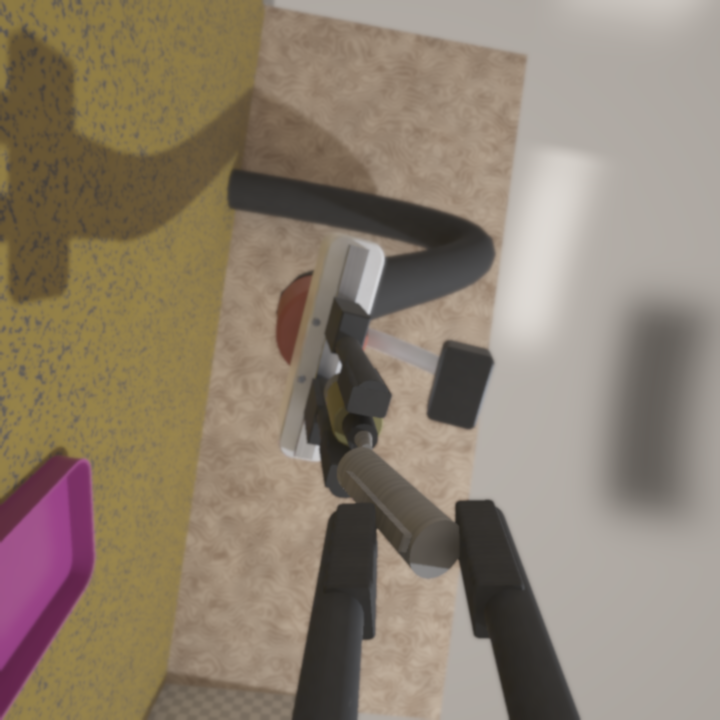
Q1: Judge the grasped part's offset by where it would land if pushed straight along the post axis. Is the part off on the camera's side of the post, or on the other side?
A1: the other side
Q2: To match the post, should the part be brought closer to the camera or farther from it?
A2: Closer
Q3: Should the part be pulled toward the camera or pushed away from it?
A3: pulled
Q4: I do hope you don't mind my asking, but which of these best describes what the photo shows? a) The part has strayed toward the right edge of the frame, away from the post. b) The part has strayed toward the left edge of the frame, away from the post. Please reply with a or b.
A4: b
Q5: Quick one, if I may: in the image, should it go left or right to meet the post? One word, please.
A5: right
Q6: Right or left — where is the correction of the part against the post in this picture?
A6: Right
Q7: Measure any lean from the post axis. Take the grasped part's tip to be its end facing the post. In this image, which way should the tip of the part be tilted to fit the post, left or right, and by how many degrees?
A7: Right, 16 degrees
